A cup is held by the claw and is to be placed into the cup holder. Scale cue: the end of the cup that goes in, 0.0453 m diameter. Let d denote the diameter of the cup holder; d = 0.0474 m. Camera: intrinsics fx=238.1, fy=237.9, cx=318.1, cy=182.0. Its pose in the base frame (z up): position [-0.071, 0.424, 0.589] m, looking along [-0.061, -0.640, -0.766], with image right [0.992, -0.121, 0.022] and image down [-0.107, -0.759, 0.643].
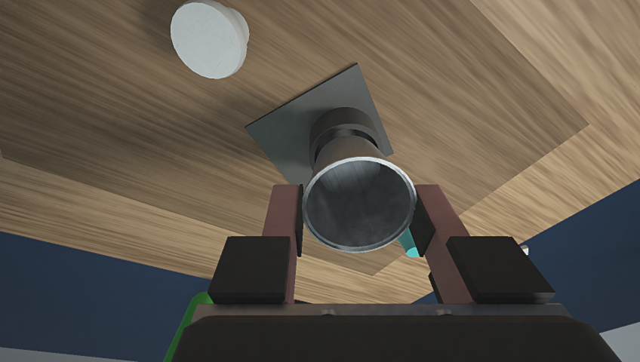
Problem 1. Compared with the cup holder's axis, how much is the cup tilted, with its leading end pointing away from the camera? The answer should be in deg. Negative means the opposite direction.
12
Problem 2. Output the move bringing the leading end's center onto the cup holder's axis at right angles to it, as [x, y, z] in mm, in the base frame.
[0.2, -1.7, 0.0]
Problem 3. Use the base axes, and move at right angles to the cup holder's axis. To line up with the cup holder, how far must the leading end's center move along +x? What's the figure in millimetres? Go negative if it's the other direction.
0.2
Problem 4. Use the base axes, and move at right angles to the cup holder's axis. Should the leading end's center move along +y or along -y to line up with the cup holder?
-y
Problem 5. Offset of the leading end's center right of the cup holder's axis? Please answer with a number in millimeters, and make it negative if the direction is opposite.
0.0
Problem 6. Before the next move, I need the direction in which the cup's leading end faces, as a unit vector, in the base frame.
[0.01, -0.21, -0.98]
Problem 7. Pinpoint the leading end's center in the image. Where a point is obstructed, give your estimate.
(348, 167)
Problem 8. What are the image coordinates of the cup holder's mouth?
(346, 158)
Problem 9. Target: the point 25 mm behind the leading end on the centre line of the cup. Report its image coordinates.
(352, 184)
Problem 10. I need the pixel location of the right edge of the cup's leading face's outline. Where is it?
(381, 160)
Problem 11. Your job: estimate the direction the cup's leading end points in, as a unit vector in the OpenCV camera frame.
[0.01, -0.47, 0.88]
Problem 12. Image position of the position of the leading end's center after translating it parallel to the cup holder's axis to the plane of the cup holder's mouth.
(346, 156)
